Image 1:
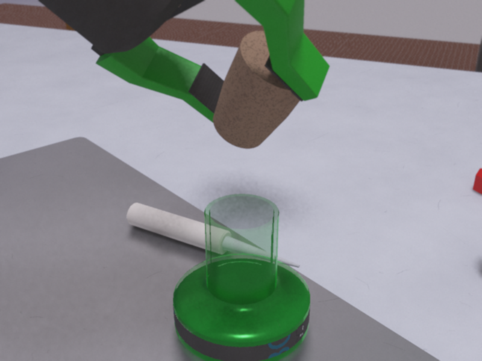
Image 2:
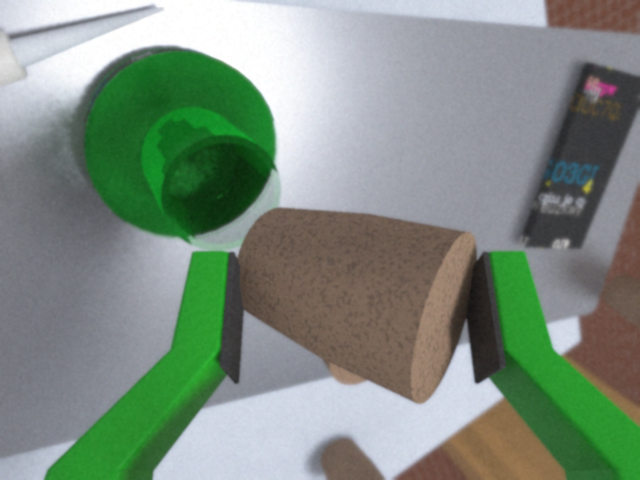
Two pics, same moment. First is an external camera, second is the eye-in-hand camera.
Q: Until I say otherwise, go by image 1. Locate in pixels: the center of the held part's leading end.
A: (239, 126)
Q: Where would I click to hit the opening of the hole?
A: (241, 211)
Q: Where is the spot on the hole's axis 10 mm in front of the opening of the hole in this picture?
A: (241, 194)
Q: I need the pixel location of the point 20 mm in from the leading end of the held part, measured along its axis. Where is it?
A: (256, 98)
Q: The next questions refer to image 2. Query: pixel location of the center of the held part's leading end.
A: (271, 261)
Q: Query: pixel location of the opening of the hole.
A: (223, 195)
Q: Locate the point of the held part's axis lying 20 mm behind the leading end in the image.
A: (343, 284)
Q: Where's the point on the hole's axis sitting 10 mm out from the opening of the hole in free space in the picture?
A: (232, 206)
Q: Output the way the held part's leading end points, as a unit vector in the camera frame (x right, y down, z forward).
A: [-0.84, -0.24, 0.49]
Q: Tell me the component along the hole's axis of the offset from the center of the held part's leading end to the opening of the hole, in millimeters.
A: 47 mm
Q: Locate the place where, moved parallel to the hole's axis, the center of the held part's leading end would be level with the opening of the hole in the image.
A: (221, 197)
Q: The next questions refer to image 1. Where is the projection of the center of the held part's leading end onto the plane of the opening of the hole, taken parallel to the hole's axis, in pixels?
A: (239, 211)
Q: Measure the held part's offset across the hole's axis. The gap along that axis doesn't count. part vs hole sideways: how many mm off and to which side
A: 1 mm, left
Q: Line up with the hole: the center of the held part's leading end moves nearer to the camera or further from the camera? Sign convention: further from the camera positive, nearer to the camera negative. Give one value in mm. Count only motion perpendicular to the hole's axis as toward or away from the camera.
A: 0
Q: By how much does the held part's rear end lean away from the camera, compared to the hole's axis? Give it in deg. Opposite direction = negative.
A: -24
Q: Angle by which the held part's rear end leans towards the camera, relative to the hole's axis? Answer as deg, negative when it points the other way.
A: 24
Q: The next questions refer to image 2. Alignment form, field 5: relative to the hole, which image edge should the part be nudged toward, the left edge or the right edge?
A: Right edge
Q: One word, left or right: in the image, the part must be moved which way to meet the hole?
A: right
